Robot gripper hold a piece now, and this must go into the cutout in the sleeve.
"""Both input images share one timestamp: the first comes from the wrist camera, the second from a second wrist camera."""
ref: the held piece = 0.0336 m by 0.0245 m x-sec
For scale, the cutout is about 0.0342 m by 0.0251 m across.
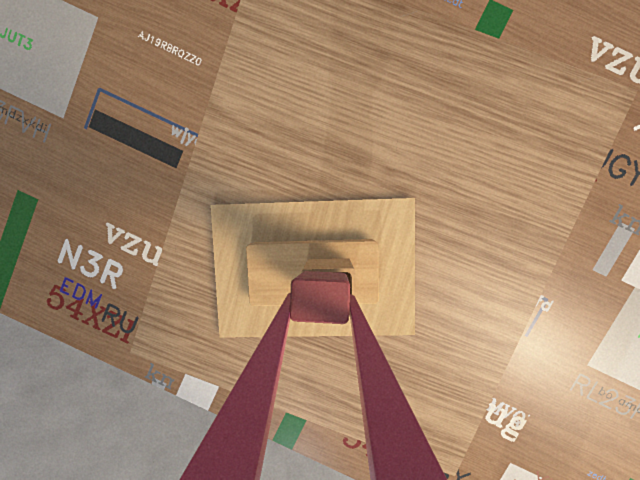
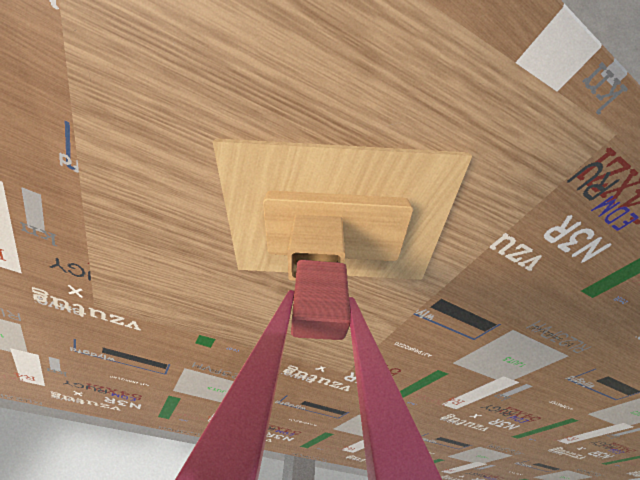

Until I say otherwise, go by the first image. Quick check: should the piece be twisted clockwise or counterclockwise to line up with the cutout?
counterclockwise
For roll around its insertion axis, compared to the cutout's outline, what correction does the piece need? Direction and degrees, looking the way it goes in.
Counterclockwise 4°
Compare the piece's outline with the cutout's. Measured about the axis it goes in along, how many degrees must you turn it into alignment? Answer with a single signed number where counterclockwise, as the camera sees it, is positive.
+4 degrees
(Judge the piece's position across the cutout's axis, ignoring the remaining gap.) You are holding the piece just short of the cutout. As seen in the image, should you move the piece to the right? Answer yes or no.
Yes
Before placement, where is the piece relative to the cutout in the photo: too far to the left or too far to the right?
It's too far to the left.
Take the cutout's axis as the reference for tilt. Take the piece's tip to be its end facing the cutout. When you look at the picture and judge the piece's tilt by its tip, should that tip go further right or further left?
The tip should go further left.
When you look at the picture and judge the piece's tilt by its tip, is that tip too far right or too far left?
The tip is too far right.
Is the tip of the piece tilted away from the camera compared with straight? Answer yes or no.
yes
